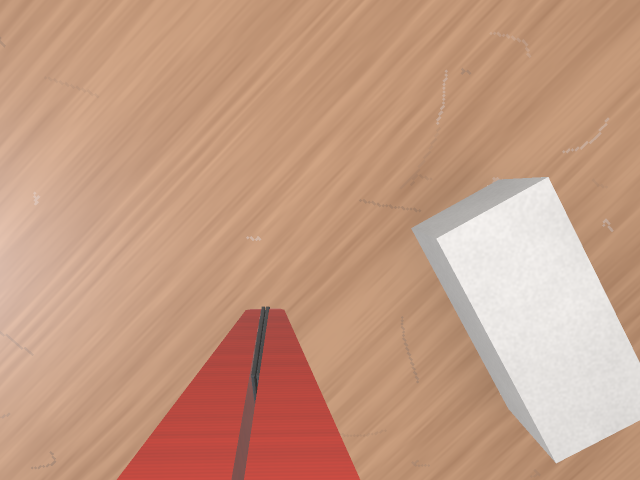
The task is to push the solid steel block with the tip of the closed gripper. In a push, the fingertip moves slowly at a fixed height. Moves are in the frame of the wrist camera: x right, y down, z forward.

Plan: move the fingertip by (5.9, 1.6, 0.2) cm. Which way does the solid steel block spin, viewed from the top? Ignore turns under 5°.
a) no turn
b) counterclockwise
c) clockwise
b
